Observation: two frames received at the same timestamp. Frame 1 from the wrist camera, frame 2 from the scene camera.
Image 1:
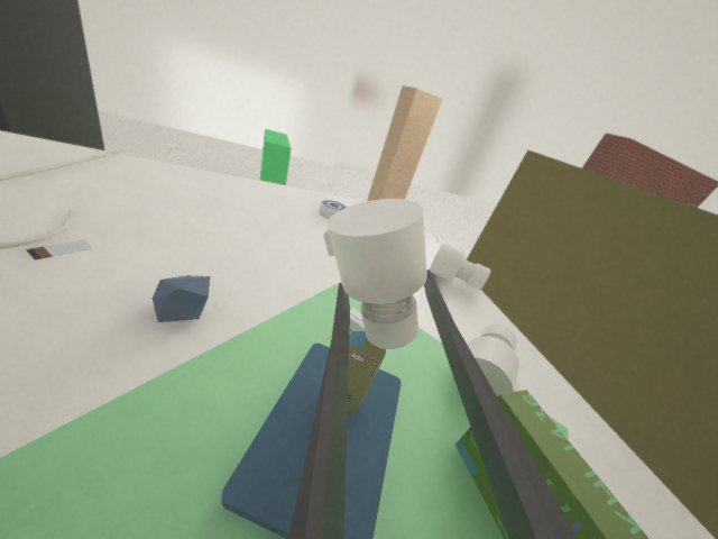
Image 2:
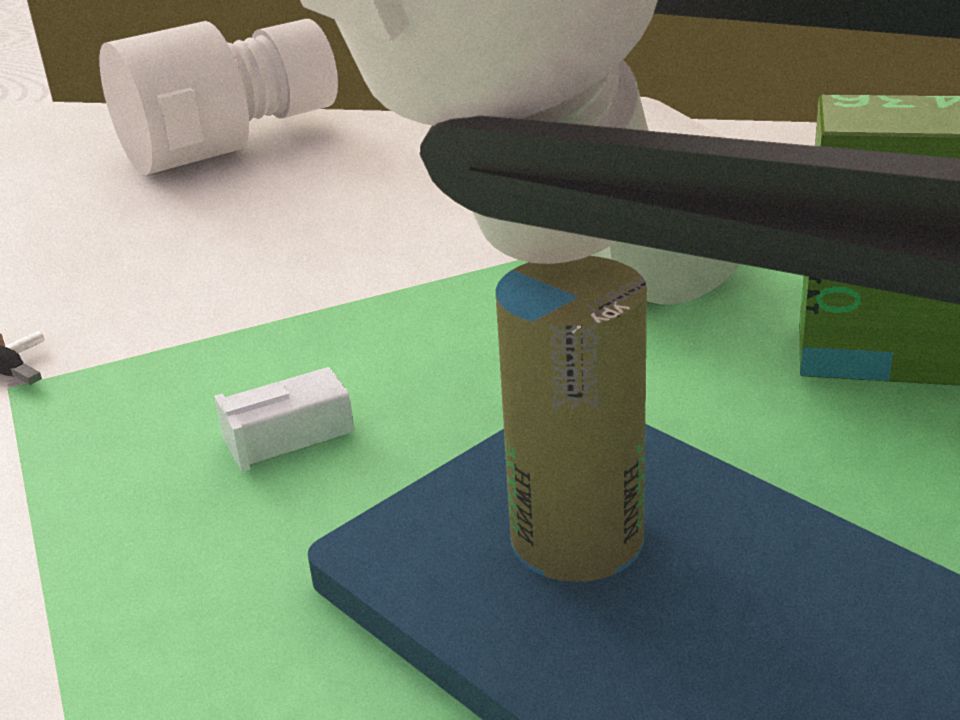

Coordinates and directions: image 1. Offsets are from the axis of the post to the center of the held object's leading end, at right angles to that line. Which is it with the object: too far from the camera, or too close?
Too far from the camera, 11.5 mm.
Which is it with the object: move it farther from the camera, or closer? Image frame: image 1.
Move it closer to the camera, 11.5 mm.
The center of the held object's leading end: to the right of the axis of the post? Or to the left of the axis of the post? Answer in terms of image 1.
Right
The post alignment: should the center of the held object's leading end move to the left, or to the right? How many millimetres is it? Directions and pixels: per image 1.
10.0 mm left
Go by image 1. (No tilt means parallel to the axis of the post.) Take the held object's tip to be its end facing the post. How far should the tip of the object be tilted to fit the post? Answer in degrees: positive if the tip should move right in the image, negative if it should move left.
-24°
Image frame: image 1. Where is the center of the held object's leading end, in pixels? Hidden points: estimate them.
x=391, y=329
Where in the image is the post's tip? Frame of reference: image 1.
x=366, y=346
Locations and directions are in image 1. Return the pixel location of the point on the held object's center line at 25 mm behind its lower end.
x=386, y=296
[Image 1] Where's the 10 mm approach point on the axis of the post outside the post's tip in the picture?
x=370, y=334
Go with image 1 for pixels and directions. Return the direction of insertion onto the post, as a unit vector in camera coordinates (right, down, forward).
[-0.29, 0.81, 0.50]
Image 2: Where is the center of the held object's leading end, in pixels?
x=566, y=191
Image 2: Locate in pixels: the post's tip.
x=570, y=288
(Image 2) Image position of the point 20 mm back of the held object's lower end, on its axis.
x=536, y=107
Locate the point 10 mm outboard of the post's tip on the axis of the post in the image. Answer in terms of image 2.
x=569, y=234
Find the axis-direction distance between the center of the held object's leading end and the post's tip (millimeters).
10.9
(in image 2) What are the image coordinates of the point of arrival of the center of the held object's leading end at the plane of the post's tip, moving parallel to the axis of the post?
x=567, y=248
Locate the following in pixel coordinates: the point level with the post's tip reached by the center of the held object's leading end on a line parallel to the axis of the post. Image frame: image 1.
x=386, y=341
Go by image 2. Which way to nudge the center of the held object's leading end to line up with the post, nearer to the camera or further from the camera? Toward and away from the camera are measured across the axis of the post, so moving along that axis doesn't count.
Nearer
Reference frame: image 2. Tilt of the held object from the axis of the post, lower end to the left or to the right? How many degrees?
13° right
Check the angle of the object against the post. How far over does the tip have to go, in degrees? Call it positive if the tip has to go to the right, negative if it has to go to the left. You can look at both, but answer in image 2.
-13°
